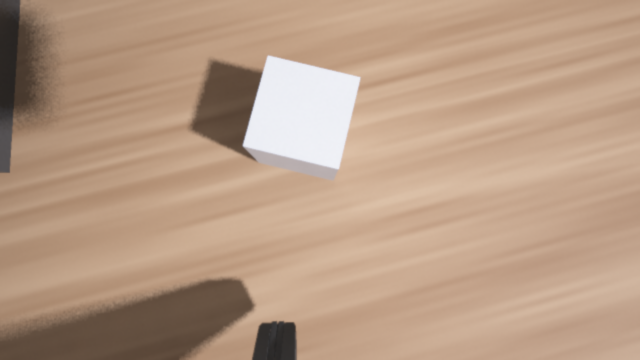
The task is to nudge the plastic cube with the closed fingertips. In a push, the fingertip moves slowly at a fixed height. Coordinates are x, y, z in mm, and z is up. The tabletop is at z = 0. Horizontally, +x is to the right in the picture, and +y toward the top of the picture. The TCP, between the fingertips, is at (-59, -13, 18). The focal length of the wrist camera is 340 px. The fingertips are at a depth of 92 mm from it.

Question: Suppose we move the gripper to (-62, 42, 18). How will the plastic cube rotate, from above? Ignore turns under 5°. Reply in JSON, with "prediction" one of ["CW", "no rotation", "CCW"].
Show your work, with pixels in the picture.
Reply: The push goes from (279, 330) to (271, 135).
In the picture, it goes mostly up.
The center of mass is at (304, 124). Projected to the push's height, it's at (303, 120).
The push's line passes left of the center of mass.
Pushing up, left of the center of mass, turns it clockwise.
Answer: {"prediction": "CW"}

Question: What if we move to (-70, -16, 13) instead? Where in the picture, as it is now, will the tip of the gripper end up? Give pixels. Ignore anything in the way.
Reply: (241, 340)

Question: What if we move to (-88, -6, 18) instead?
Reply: (175, 306)

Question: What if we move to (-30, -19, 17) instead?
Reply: (386, 353)
